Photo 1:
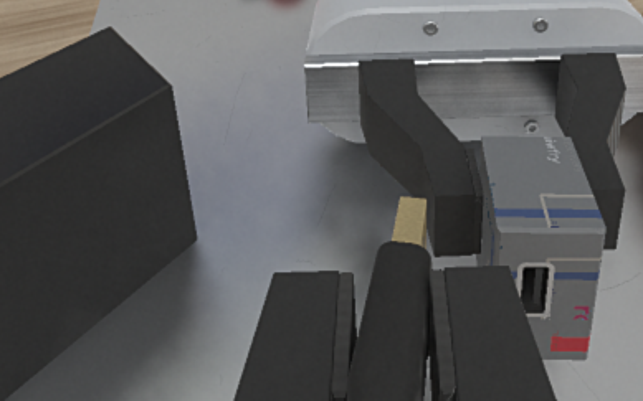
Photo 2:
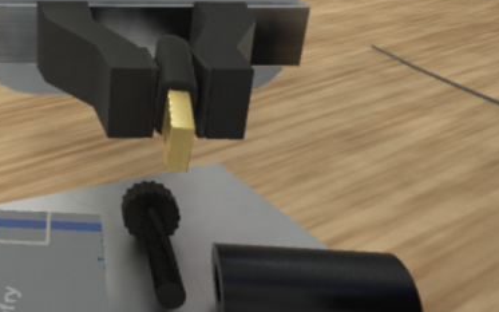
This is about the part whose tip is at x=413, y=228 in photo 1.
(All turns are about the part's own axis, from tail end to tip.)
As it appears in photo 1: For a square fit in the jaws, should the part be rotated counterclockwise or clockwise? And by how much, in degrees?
Counterclockwise, 1°
